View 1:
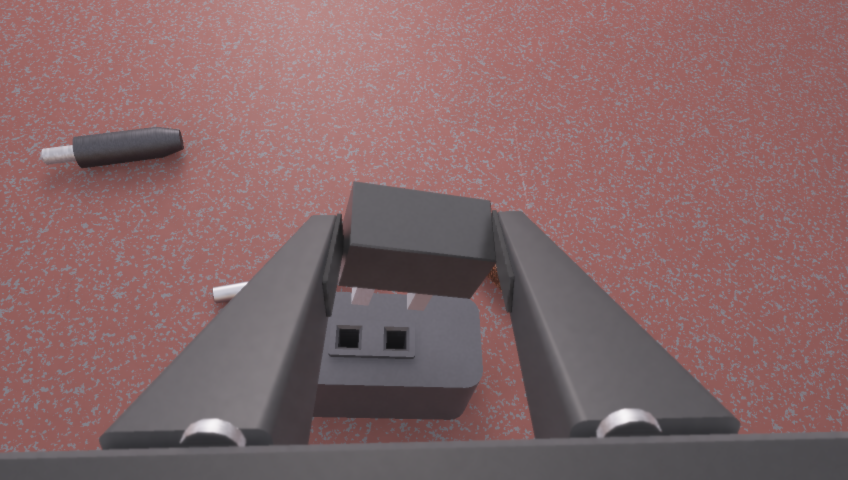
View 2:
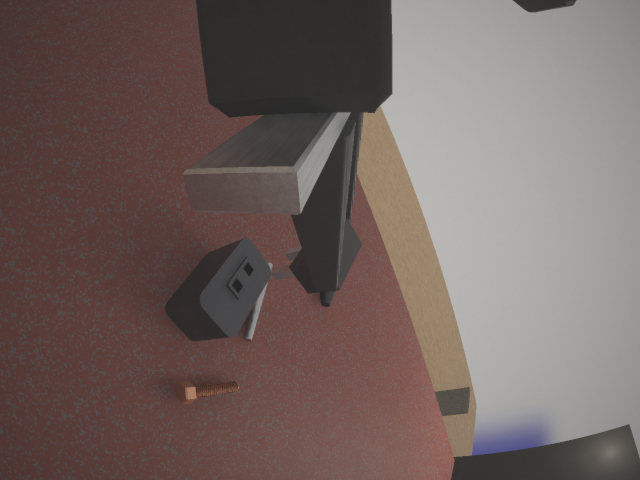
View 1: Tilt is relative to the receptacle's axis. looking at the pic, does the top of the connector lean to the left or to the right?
right
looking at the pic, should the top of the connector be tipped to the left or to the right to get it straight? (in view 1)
left
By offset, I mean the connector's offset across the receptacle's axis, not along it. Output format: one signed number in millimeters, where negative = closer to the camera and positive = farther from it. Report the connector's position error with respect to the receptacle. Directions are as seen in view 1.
-2.3
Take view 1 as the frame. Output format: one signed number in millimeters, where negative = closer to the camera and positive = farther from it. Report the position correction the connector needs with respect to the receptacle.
2.3
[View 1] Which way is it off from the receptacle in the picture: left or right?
Right
